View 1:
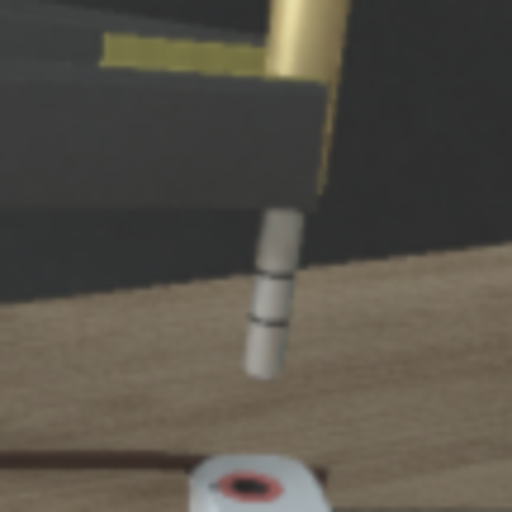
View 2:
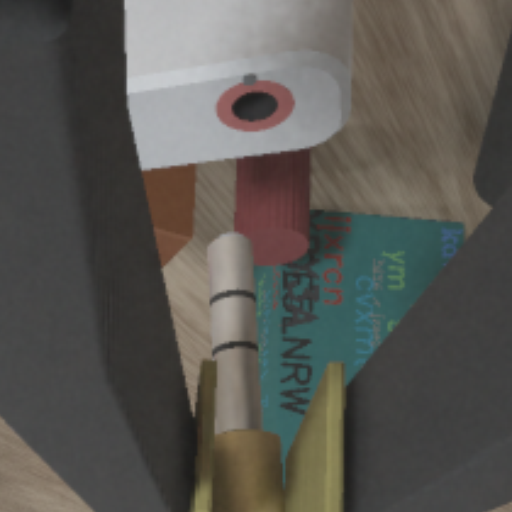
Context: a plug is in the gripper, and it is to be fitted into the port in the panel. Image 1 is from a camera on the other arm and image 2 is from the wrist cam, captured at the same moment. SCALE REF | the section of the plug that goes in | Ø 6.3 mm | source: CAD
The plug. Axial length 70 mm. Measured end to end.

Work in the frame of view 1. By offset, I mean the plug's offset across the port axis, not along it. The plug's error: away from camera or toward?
Toward the camera.

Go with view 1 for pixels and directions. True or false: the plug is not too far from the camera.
True

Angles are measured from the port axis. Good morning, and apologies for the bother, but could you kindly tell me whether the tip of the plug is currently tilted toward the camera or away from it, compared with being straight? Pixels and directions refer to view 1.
Toward

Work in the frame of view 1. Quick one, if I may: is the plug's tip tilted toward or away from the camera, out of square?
Toward
